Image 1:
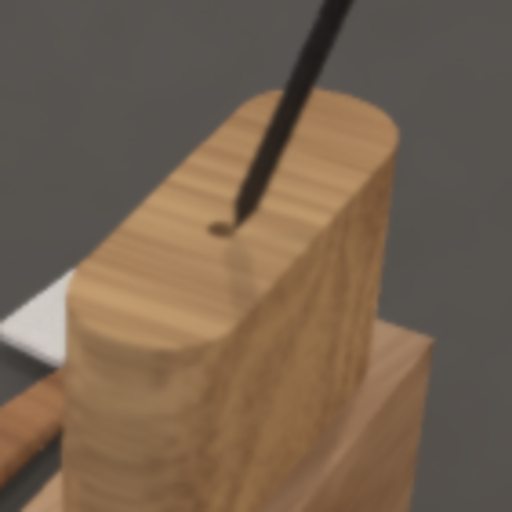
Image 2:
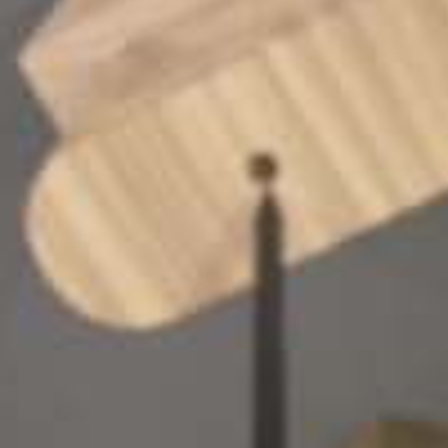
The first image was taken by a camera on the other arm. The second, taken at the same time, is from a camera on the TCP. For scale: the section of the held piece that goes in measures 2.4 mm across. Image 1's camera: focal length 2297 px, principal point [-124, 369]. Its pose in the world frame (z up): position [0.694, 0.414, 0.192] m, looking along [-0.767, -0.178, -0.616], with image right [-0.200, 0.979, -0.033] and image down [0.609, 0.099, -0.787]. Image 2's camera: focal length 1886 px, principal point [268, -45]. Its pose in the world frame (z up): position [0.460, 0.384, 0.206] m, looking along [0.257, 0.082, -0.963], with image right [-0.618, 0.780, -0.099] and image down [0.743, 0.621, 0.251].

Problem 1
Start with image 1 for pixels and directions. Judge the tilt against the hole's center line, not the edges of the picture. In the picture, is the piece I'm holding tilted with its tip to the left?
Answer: Yes

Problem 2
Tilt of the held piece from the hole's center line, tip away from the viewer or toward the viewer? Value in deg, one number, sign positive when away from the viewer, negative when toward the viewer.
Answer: 10.6

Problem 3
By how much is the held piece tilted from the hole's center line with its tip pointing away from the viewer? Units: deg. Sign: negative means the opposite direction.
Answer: 10.6

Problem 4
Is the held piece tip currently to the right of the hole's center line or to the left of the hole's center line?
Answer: Right

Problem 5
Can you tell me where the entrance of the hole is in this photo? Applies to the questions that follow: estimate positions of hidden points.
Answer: [222, 229]

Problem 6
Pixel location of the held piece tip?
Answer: [235, 228]

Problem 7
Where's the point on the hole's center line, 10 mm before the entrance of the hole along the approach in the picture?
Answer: [228, 140]

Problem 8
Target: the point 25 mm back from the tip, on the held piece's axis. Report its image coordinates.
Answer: [323, 35]

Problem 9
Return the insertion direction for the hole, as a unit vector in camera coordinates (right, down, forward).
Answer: [0.03, 0.79, 0.62]

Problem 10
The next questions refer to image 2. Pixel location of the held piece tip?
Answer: [268, 187]

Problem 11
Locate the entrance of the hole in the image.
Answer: [262, 168]

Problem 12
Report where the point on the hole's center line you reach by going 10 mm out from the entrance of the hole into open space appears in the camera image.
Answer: [249, 217]

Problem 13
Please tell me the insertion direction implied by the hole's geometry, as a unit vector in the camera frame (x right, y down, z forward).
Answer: [0.10, -0.25, 0.96]

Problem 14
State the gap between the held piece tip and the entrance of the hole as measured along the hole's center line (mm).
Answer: 0.7 mm

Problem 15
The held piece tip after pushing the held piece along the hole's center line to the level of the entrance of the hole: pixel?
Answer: [269, 184]

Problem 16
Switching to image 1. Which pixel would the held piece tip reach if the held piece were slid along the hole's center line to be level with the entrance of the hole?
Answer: [234, 234]

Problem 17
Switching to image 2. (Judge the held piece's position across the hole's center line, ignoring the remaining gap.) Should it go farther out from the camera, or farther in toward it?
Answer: Farther in toward the camera, 1.2 mm.
